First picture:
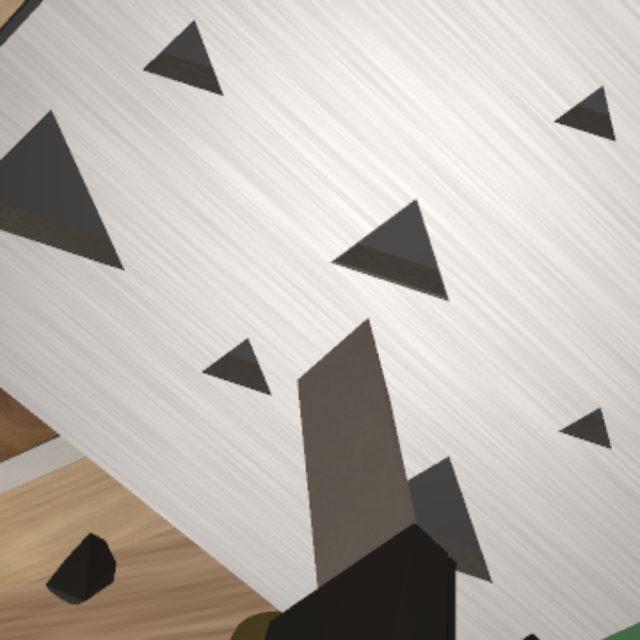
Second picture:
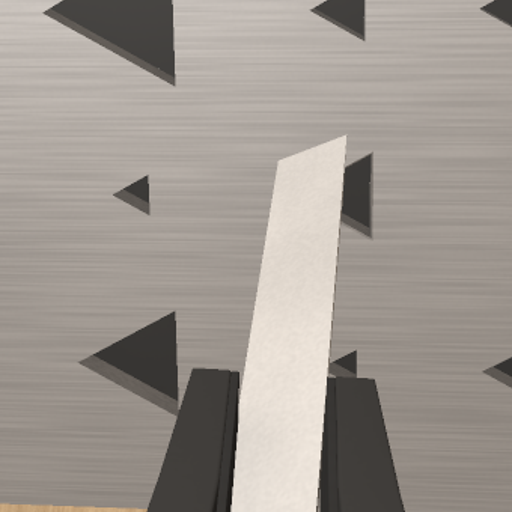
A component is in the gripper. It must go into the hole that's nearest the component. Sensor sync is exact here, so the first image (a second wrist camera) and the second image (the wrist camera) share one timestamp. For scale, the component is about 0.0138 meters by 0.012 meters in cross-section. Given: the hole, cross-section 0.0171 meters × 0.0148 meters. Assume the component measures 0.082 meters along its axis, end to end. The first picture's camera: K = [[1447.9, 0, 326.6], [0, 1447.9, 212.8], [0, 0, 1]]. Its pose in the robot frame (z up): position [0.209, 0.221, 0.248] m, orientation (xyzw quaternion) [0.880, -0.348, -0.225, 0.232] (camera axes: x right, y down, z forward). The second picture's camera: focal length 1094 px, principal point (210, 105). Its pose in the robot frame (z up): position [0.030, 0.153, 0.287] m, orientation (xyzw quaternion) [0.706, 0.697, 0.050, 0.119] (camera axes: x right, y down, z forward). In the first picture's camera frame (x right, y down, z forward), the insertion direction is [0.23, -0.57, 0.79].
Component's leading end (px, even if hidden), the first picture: (351, 363)
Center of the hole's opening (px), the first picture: (398, 255)
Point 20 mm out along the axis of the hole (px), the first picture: (368, 344)
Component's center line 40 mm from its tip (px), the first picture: (380, 530)
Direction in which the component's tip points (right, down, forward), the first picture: [-0.07, -0.39, 0.92]
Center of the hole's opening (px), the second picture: (345, 196)
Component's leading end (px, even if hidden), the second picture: (322, 161)
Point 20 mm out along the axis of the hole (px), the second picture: (348, 232)
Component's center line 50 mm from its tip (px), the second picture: (300, 373)
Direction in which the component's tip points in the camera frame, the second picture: [0.15, -0.57, 0.81]
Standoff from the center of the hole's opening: 12 mm
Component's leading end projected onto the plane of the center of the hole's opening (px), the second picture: (322, 142)
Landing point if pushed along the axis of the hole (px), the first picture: (369, 310)

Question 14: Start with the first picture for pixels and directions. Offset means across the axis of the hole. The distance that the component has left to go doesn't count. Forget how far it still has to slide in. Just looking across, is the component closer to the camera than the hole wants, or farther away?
farther away

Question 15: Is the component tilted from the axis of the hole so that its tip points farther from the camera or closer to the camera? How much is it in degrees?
Farther, 16.7 deg

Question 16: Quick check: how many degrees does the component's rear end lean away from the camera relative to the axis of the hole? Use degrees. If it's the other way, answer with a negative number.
-16.7

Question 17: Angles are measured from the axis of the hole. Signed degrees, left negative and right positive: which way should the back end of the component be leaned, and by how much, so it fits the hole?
-13.7°

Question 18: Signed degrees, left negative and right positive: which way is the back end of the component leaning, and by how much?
+13.7°

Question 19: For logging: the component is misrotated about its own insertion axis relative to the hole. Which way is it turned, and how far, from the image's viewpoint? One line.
clockwise 2.7 degrees

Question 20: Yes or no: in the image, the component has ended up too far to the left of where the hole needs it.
Yes

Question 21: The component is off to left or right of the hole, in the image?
Left
